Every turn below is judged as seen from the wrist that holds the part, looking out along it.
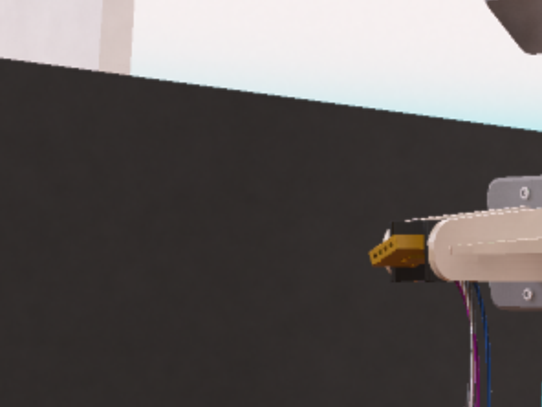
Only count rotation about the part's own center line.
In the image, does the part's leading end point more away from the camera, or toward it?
Toward
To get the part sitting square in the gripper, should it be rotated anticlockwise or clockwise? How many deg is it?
24 deg anticlockwise
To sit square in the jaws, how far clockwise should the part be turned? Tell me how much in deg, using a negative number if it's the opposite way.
-24
